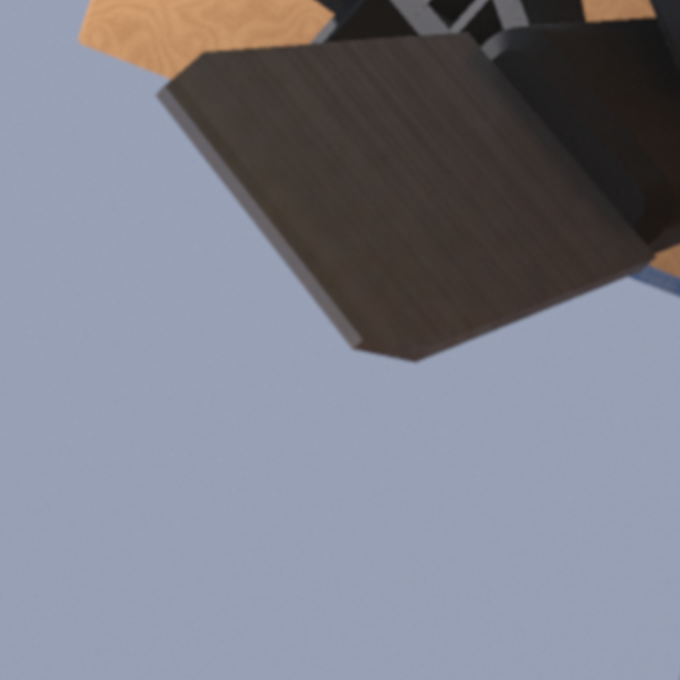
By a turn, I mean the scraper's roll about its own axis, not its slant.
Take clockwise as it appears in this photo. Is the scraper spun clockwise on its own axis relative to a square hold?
Yes

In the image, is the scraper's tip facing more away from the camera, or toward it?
Toward

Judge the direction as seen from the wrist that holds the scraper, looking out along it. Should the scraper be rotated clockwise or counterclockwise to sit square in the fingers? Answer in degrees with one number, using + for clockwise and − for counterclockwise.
5

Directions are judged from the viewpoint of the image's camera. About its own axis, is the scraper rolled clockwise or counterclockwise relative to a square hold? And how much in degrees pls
Clockwise, 5°
